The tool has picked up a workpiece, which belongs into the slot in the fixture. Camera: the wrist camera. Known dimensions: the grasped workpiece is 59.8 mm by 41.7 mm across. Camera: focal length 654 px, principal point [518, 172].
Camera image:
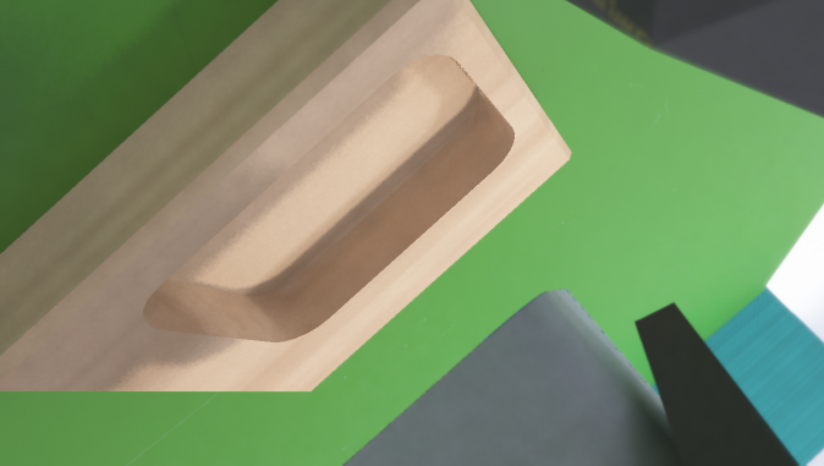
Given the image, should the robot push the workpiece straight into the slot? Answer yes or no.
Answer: No. Swing the workpiece's back end 4° to the left and 11° nearer to the camera, pivoting on its leading end. Move the workpiece 10.2 mm to the right and 3.2 mm nearer to the camera. Then push it straight in.

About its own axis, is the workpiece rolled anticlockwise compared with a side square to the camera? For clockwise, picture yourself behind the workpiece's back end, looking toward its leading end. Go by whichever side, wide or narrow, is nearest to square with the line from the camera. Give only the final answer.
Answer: Yes
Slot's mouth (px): [355, 218]
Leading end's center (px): [409, 419]
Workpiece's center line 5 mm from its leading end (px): [430, 447]
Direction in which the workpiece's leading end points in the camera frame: [-0.64, -0.73, 0.23]
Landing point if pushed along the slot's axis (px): [308, 258]
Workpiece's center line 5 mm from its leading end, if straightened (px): [427, 448]
